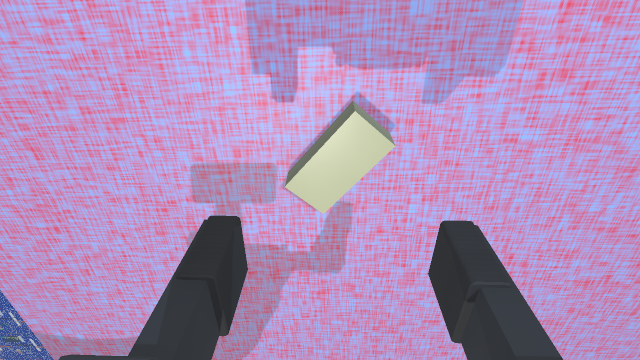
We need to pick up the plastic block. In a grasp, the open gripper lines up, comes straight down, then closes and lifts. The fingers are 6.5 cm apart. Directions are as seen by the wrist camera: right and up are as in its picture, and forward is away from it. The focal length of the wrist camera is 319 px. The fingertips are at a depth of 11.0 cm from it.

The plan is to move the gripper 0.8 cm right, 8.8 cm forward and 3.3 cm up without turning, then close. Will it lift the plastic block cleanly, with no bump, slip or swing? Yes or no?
No

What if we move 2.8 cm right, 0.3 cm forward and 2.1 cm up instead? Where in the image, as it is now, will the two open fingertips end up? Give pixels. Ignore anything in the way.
(324, 185) and (509, 188)
